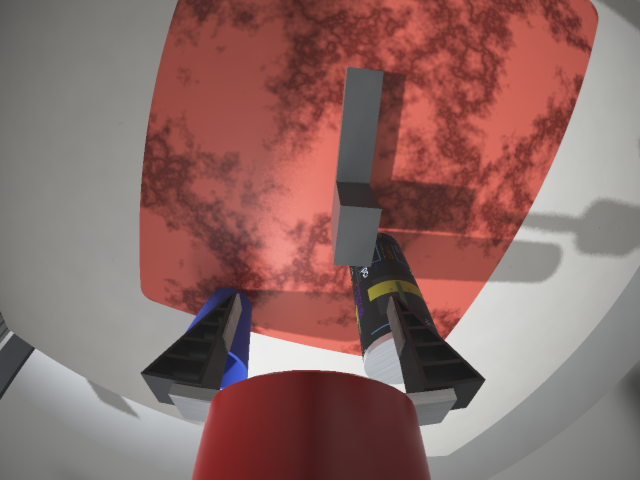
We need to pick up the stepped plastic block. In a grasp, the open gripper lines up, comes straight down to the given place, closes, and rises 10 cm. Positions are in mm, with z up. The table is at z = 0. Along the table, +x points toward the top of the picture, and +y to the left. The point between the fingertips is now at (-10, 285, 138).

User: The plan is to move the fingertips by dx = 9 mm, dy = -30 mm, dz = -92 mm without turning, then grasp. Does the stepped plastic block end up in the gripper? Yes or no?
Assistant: Yes
